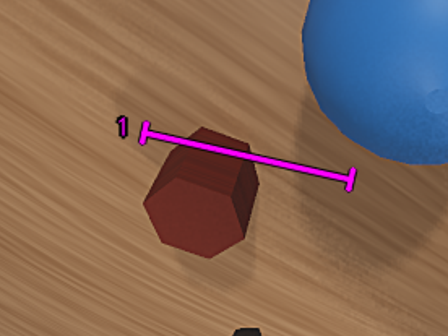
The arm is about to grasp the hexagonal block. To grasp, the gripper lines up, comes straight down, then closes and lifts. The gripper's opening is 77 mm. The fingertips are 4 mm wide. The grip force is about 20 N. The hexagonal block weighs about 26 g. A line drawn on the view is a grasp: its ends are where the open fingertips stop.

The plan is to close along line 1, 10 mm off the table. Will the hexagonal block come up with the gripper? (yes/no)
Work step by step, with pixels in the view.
Open fingertips: (144, 132) and (350, 179)
Way in: clear.
The fingers overlap it by 21 mm from their tips.
They only catch its edge, so the first finger pushes it aside.
Answer: no
